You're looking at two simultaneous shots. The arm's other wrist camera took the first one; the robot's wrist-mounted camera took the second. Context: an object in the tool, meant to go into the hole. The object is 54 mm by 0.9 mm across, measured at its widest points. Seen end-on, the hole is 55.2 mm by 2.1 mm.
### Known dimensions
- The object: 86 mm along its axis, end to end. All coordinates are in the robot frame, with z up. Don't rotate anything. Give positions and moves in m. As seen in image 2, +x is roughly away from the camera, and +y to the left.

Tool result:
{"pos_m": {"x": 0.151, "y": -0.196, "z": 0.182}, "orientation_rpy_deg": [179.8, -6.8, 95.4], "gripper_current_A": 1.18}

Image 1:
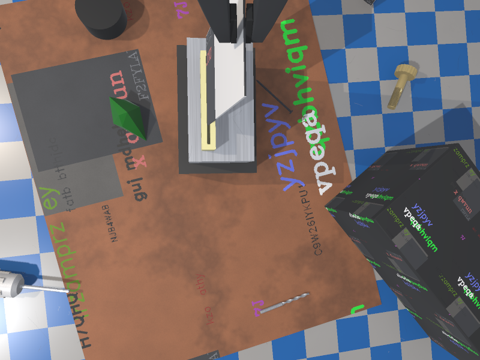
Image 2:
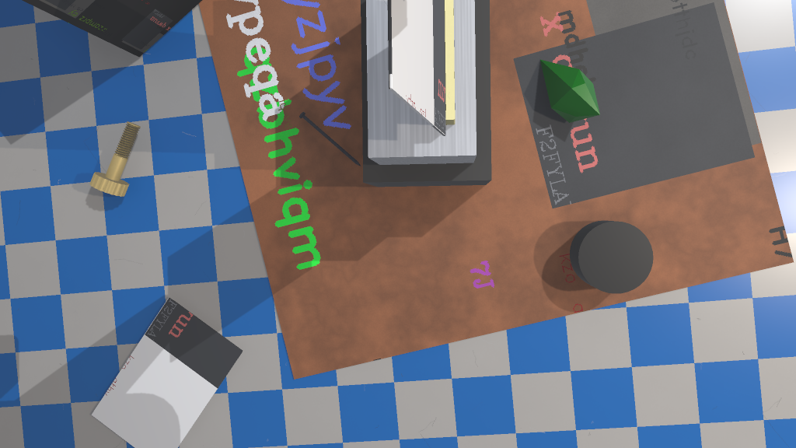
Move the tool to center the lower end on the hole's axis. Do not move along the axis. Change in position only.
{"x": 0.011, "y": 0.001, "z": 0.000}

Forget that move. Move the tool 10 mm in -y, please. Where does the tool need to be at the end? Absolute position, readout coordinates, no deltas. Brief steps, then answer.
Now at {"x": 0.151, "y": -0.196, "z": 0.182}
Move by {"x": 0.000, "y": -0.010, "z": 0.000}
x: 0.151 + 0.000 = 0.151
y: -0.196 - 0.010 = -0.206
z: 0.182 + 0.000 = 0.182
Final answer: {"x": 0.151, "y": -0.206, "z": 0.182}
